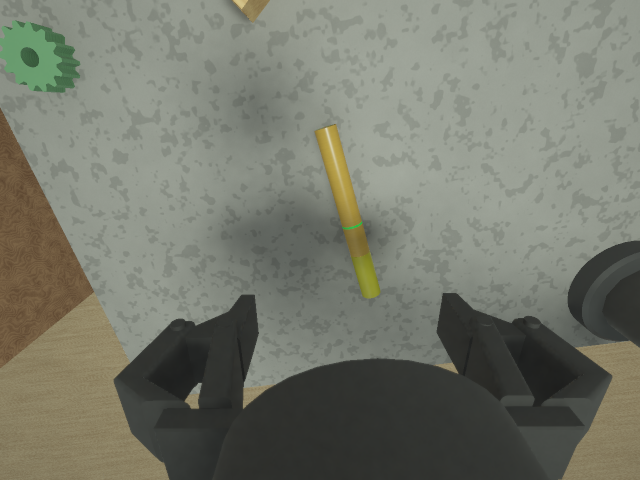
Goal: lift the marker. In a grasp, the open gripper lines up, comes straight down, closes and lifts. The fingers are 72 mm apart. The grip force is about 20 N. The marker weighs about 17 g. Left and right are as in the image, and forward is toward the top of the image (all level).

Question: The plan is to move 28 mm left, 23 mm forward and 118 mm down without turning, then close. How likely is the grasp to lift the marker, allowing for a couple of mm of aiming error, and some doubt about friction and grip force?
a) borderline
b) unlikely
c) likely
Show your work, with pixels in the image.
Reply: Open fingertips: [246, 187] and [347, 186]
Their height above the table: 20 mm
Way in: clear.
Between the pads: nothing. They close 4 mm short of it.
Answer: b
